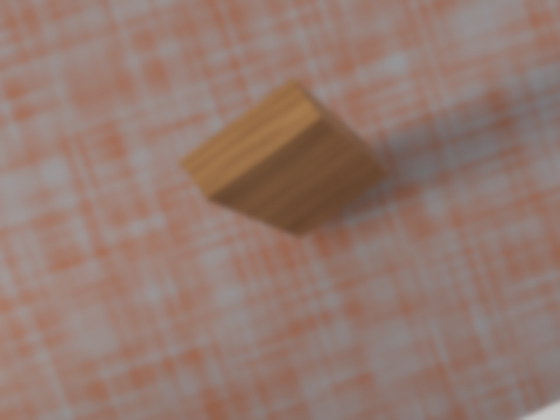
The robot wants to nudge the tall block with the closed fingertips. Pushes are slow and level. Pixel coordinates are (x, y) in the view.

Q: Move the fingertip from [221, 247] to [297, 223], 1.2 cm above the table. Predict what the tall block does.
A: It slides, and turns counterclockwise by about 20° (seen from above).
